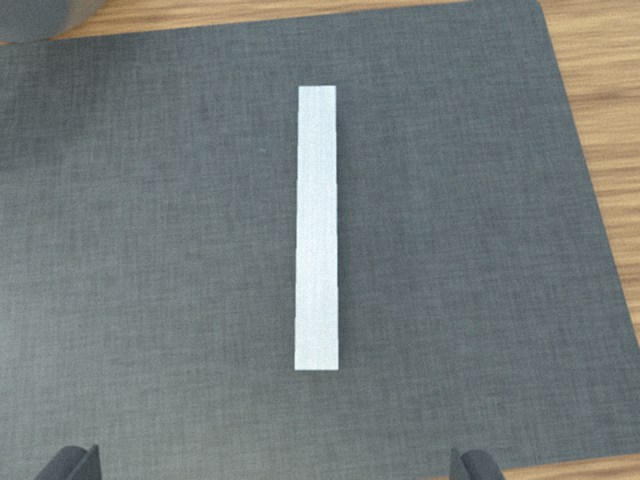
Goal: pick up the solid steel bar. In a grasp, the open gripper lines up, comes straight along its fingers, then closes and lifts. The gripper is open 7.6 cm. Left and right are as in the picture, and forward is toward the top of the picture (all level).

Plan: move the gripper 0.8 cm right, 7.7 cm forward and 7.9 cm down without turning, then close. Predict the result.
It's held firmly, and lifts cleanly.
